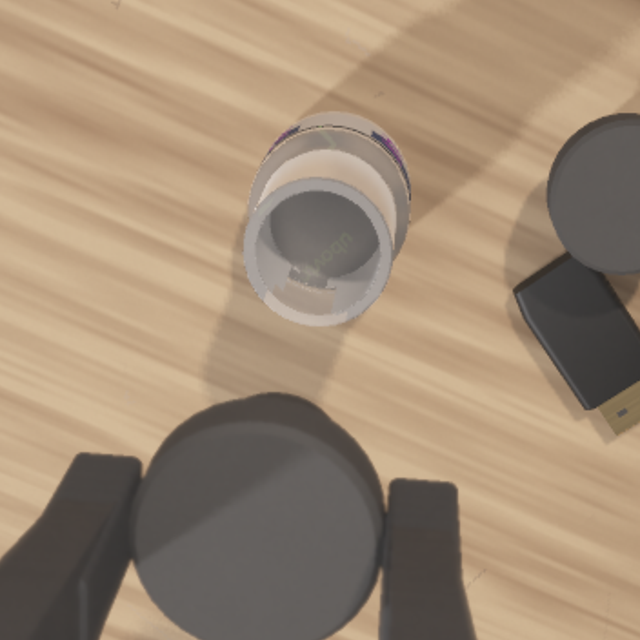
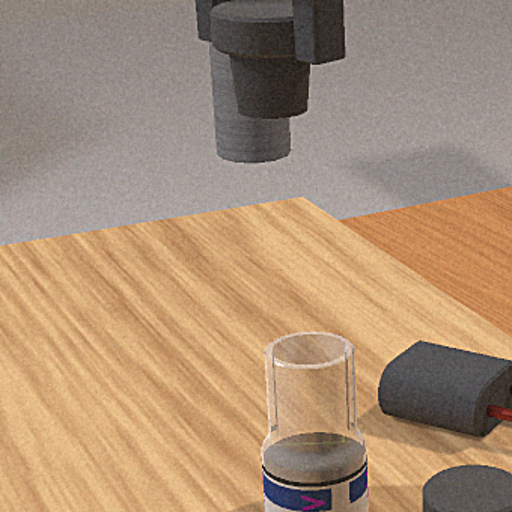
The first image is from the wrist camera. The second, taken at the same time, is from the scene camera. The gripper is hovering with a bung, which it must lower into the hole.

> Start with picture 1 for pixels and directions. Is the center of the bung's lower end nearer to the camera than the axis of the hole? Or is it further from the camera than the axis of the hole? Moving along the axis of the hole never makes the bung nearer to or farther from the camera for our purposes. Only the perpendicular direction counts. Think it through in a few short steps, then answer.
Picture 1: leading end at (276, 459), hole at (317, 254)
Picture 2: leading end at (272, 109), hole at (309, 349)
Let g be the gap along the axis, d the offset away from picture 1's camera, and s the offset to the right in picture 1
s ≈ 1.7 mm
In picture 1 it looks 27.4 mm out along the axis: 0.25 g + 0.97 d - 0.01 s = 27.4
In picture 2 it looks 65.6 mm out along the axis: 0.91 g - 0.22 d - 0.35 s = 65.6
Solving: g = 74.9 mm, d = 9.0 mm
=> further

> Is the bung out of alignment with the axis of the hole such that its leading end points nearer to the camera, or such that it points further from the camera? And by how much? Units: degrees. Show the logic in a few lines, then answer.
Leading end at (276, 459)
20 mm back along its center line: (261, 520)
If it were straight, that would be at (261, 520)
The difference has a component of 0.0 px nearer to the camera
At about 7.49 px/mm, that's 0.0 / 7.49 = 0.0 mm
Its back end leans asin(0.0 / 20) = 0° that way
=> 0°
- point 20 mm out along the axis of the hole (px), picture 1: (310, 283)
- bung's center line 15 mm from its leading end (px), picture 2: (269, 54)
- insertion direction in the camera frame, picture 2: [-0.01, 0.91, 0.42]
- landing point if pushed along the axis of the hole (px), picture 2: (286, 358)
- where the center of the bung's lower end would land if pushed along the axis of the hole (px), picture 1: (314, 305)
